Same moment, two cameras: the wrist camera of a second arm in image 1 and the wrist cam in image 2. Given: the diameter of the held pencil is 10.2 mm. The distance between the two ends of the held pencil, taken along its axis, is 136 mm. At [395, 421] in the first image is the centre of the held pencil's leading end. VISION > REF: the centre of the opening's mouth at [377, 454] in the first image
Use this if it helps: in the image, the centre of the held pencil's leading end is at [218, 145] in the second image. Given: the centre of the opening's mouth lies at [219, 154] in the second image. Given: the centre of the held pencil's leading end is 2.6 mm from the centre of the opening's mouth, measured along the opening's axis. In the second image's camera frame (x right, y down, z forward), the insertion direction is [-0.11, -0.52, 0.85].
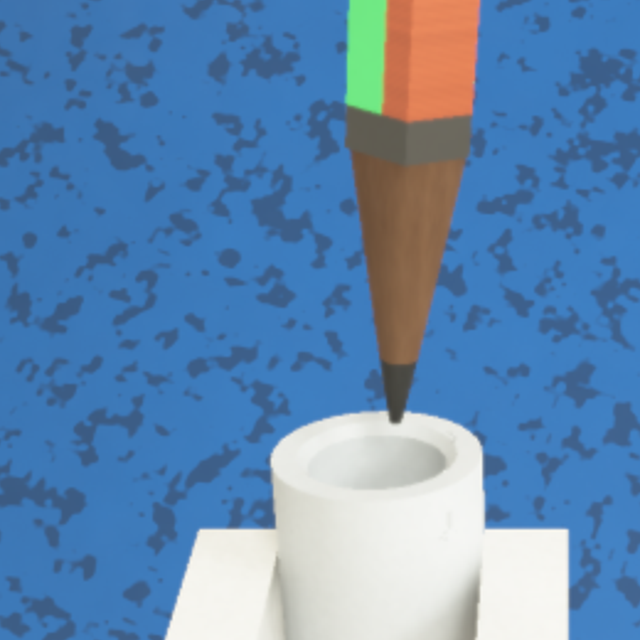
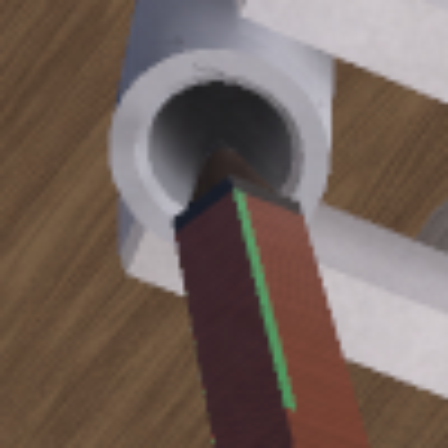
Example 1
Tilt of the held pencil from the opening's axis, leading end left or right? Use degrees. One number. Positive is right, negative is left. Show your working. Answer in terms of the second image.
Leading end at [218, 145]
50 mm back along its center line: [273, 381]
If it were straight, that would be at [185, 419]
The difference has a component of 82.7 px right
At about 16.16 px/mm, that's 82.7 / 16.16 = 5.1 mm
Its tail end leans asin(5.1 / 50) = 6° that way, so its leading end points left
So: -6
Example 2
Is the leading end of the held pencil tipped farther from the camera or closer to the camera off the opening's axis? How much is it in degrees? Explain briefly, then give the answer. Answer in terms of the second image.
Leading end at [218, 145]
50 mm back along its center line: [273, 381]
If it were straight, that would be at [185, 419]
The difference has a component of 47.7 px closer to the camera
At about 14.56 px/mm, that's 47.7 / 14.56 = 3.3 mm
Its tail end leans asin(3.3 / 50) = 4° that way, so its leading end points farther from the camera
So: Farther, 4°
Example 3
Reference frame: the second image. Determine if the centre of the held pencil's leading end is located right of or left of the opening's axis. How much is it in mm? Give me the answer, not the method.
Left, 0.2 mm
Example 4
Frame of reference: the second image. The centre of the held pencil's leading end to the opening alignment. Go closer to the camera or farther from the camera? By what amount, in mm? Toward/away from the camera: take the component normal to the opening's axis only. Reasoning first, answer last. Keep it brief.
The second image: leading end at [218, 145], opening at [219, 154]
The first image: leading end at [395, 421], opening at [377, 454]
Let g be the gap along the axis, d the offset away from the second image's camera, and s the offset to the right in the second image
s ≈ -0.2 mm
In the second image it looks -0.7 mm out along the axis: 0.35 g + 0.94 d = -0.7
In the first image it looks 2.5 mm out along the axis: 0.9 g - 0.07 d - 0.42 s = 2.5
Solving: g = 2.6 mm, d = -1.7 mm
So: Farther, 1.7 mm
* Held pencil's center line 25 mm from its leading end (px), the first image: [410, 116]
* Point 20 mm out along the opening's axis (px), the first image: [364, 209]
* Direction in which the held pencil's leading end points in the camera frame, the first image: [-0.09, 0.84, 0.53]
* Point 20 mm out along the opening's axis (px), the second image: [208, 252]
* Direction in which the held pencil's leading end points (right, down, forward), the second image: [-0.23, -0.47, 0.85]
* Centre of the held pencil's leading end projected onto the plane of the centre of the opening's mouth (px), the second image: [219, 133]
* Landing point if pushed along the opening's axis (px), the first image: [396, 451]
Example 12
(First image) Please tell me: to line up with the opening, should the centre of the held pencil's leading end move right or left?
Left
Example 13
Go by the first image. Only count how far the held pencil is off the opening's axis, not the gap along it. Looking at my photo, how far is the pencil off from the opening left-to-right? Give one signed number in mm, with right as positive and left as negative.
+1.6 mm
